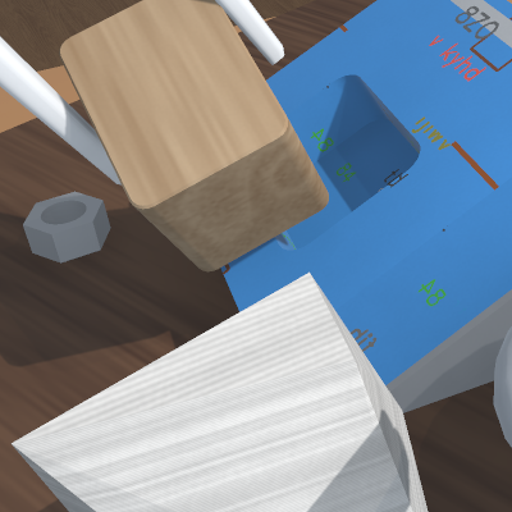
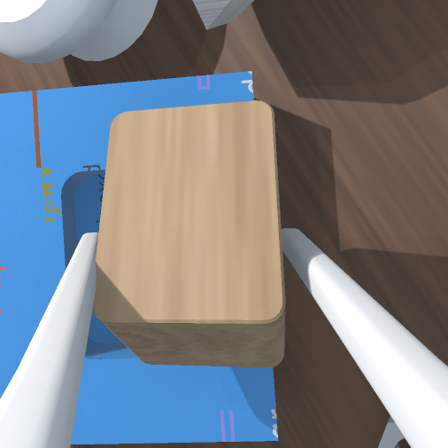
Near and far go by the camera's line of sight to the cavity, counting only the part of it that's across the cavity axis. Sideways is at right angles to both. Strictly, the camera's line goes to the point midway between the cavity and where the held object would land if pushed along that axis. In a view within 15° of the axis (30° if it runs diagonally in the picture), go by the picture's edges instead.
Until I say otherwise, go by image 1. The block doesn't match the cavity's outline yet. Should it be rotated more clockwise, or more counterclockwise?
It should be rotated more counterclockwise.
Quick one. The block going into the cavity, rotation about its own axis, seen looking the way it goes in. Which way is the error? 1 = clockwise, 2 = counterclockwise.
1
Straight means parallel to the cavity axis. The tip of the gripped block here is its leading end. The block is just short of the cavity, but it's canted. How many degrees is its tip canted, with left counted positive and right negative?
+4°
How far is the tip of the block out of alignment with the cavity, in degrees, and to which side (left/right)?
4 degrees, left
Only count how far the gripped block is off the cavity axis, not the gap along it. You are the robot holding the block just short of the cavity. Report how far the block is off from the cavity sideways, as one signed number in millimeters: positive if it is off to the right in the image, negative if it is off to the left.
-19.0 mm
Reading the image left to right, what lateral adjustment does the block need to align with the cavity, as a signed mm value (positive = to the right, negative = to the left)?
+19.0 mm
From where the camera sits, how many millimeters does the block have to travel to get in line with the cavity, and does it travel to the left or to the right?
19.0 mm, to the right
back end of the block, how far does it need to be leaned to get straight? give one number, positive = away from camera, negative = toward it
+28°
